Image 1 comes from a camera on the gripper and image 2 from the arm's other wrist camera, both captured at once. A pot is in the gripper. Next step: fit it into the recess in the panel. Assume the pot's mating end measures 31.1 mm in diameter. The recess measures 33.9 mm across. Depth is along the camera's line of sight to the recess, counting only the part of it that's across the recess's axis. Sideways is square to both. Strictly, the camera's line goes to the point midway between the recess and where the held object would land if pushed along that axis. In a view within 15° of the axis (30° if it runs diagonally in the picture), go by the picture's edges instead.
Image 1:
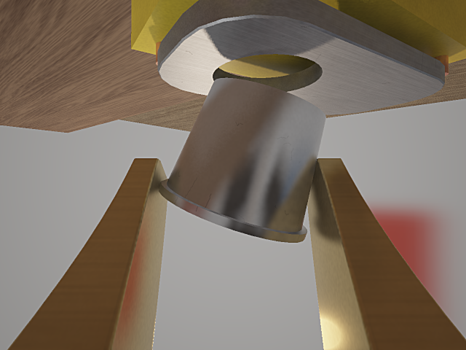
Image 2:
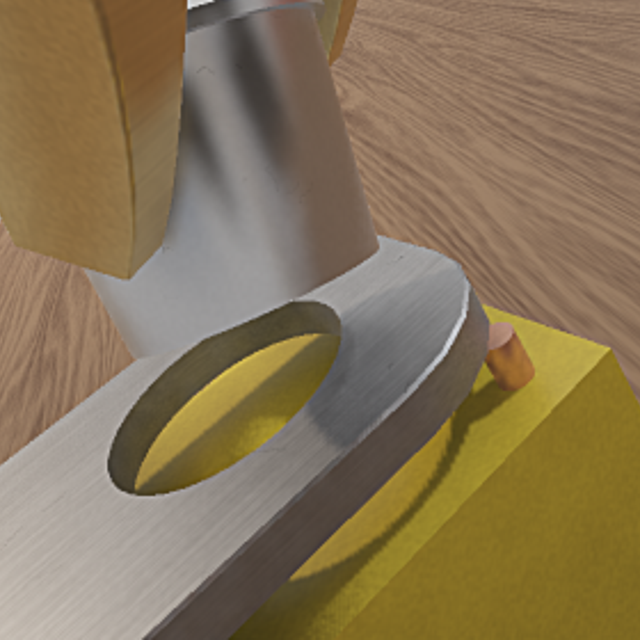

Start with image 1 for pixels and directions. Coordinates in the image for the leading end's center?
[268, 102]

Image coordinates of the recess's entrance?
[266, 77]

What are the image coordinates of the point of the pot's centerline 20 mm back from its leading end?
[244, 172]

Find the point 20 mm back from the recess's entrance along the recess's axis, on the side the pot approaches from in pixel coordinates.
[266, 141]

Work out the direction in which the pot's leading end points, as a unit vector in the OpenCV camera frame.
[0.32, -0.95, -0.07]

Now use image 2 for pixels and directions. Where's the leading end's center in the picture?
[258, 297]

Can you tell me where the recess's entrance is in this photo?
[225, 387]

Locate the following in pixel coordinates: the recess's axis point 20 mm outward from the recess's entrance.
[142, 262]

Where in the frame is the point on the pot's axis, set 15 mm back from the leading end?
[211, 180]

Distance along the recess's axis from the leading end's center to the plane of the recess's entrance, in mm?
11 mm

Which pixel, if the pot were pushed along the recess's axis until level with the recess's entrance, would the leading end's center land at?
[304, 370]

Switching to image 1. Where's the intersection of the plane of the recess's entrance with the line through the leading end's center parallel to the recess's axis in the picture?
[268, 61]

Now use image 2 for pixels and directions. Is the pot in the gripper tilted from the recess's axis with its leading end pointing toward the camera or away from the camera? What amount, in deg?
16 degrees toward

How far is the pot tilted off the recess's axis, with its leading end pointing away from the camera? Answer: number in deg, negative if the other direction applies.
-16

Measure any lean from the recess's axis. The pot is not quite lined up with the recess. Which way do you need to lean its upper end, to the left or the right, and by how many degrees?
To the left, 11°

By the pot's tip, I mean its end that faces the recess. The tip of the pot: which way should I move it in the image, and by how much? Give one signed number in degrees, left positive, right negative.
-11°

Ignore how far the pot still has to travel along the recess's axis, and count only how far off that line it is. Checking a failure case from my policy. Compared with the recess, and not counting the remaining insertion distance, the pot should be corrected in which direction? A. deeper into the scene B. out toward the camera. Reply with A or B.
A

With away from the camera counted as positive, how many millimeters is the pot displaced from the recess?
-9 mm
